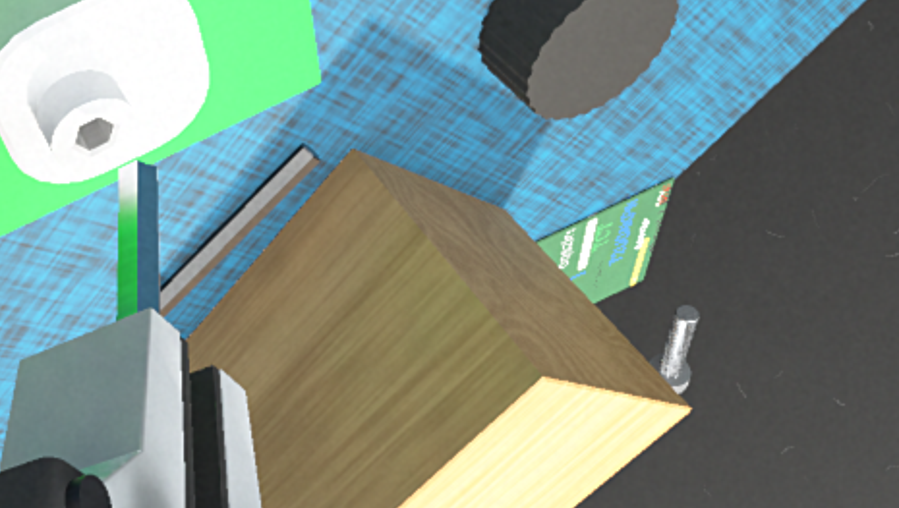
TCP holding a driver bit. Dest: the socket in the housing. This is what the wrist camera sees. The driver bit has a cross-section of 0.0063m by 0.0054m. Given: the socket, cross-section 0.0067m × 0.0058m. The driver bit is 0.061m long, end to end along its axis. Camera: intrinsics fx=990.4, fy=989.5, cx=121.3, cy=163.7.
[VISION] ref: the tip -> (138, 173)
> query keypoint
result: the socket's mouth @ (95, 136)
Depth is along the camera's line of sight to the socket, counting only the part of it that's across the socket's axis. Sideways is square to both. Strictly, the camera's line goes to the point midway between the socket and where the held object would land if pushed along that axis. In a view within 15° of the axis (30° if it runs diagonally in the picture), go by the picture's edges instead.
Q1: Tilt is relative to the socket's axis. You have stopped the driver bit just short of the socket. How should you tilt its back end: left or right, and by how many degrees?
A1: Right, 21°
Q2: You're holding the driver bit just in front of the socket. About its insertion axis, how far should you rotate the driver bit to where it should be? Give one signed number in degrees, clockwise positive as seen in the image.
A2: +20°
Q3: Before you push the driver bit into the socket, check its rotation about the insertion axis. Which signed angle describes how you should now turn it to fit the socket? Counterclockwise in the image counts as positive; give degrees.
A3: -20°
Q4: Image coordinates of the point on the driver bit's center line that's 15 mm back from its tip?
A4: (138, 253)
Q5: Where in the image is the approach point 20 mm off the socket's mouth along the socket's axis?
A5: (145, 225)
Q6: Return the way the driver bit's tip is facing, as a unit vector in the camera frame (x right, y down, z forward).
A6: [0.01, -0.71, 0.70]
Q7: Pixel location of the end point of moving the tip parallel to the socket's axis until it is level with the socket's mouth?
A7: (114, 130)
